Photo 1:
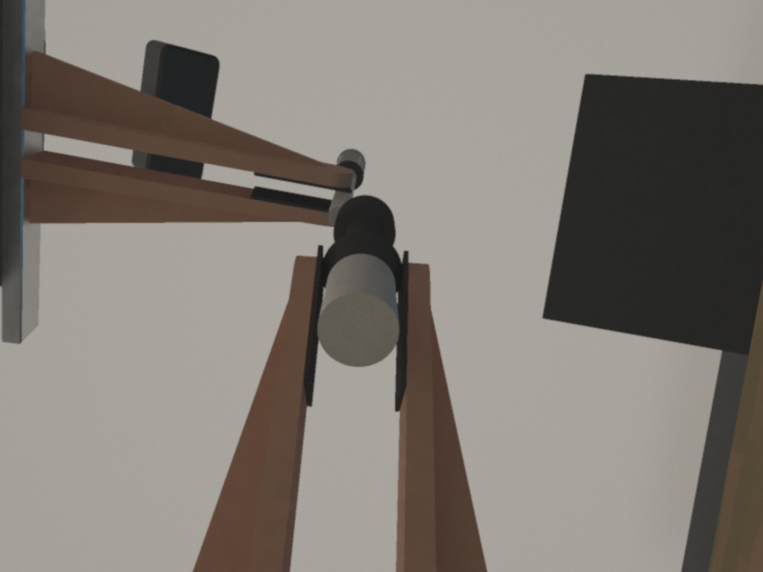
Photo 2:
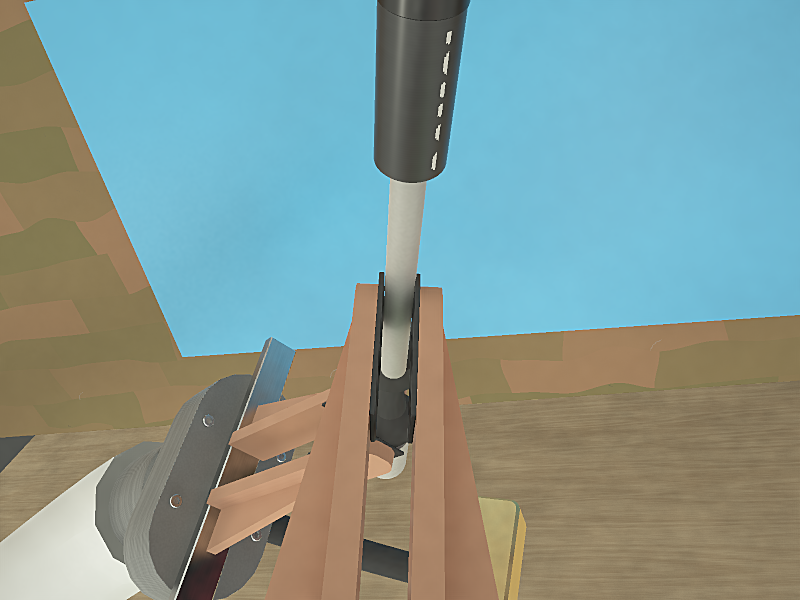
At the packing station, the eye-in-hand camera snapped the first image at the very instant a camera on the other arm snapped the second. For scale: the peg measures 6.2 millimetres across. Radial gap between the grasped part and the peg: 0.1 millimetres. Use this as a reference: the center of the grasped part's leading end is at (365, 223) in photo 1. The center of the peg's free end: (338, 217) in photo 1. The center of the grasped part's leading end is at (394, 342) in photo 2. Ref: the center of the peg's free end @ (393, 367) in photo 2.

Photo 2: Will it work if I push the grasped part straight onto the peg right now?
Not yet. Shift the grasped part 7.7 mm toward the camera. Then guide it straight on.
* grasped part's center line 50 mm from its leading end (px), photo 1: (361, 286)
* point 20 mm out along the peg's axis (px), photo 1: (333, 237)
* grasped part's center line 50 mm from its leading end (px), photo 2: (387, 431)
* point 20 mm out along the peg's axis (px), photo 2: (390, 406)
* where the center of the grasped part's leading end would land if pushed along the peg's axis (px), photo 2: (394, 341)
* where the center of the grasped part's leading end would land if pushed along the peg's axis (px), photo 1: (365, 223)
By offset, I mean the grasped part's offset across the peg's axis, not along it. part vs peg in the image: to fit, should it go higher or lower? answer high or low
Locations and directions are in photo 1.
high
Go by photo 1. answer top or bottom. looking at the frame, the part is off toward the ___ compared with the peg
bottom
